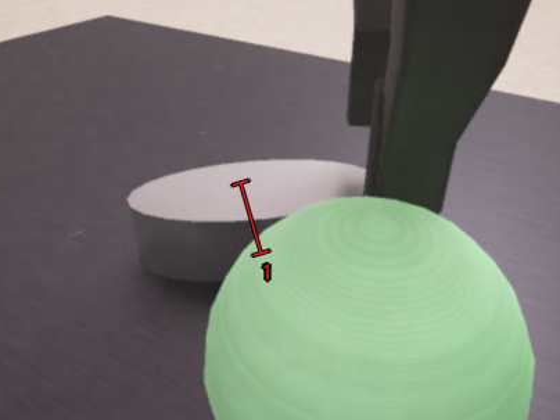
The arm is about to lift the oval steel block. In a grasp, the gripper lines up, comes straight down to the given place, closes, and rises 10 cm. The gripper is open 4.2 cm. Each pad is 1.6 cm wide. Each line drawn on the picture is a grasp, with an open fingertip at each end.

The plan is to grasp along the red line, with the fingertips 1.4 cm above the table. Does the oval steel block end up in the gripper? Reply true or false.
true
